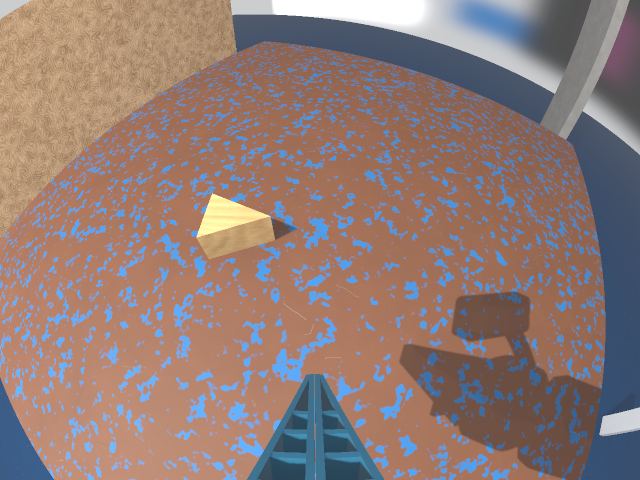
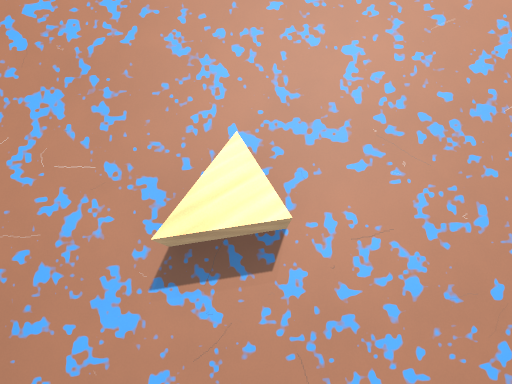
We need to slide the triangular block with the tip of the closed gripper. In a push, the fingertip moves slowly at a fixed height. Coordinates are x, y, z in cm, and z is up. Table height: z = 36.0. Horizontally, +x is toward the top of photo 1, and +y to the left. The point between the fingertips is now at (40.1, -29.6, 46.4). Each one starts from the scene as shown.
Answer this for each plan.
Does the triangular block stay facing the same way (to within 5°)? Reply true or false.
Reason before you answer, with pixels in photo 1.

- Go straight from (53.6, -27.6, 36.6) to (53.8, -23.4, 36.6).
Center of mass: (230, 227)
Path: (292, 236) to (246, 234)
The line of the push goes through the center of mass.
That leaves almost no lever to turn it.
Answer: true

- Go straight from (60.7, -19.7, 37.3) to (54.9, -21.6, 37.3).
Center of mass: (230, 227)
Path: (222, 177) to (228, 219)
Looking along the push, its line passes 0.1 cm right of the center of mass.
The fingertip meets that side 44° from head-on, so it slides along it, and the force ends up right of the center of mass.
That turns it counterclockwise.
Answer: false

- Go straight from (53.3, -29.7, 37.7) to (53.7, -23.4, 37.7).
Center of mass: (230, 227)
Path: (316, 231) to (244, 227)
The line of the push goes through the center of mass.
That leaves almost no lever to turn it.
Answer: true

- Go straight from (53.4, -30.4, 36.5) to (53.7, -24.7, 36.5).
Center of mass: (230, 227)
Path: (324, 239) to (261, 236)
The line of the push goes through the center of mass.
That leaves almost no lever to turn it.
Answer: true
